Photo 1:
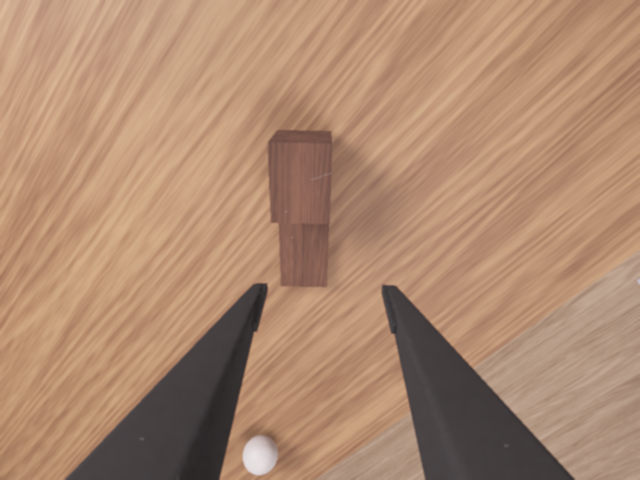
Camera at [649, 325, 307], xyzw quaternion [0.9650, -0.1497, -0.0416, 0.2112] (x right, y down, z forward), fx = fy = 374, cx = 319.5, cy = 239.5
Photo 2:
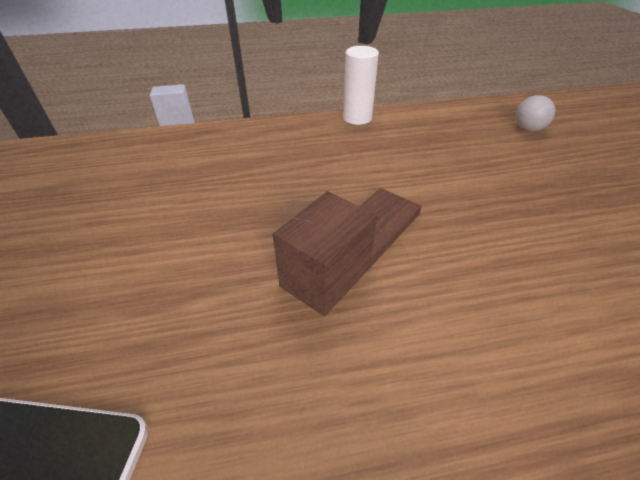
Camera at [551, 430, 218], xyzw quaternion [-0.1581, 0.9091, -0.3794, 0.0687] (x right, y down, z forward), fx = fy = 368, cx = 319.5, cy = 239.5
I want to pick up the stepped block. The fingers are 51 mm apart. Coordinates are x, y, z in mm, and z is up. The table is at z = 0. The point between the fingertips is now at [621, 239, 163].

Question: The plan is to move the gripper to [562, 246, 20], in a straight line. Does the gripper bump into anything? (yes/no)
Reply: yes
